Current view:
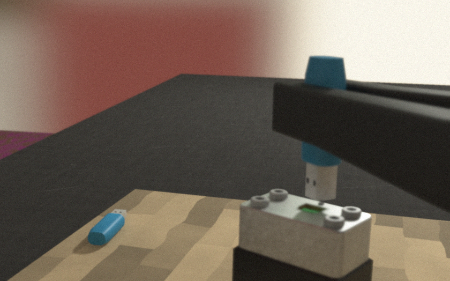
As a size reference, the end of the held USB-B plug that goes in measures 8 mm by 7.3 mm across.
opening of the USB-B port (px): x=310, y=208
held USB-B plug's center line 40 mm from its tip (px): x=325, y=75
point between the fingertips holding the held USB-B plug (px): x=309, y=104
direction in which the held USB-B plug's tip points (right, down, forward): [-0.02, 0.98, 0.22]
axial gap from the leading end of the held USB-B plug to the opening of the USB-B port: 3.3 mm
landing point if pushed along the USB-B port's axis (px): x=318, y=206
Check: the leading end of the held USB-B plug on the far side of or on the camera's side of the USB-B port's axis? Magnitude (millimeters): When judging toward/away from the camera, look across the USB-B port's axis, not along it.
far side, 2.7 mm
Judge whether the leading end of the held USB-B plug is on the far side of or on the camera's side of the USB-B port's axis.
far side
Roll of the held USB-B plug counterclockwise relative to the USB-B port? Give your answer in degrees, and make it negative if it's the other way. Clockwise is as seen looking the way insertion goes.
-20
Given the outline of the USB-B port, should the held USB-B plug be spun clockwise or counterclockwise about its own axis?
counterclockwise
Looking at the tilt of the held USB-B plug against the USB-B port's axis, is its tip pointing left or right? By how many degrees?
right, 1 deg
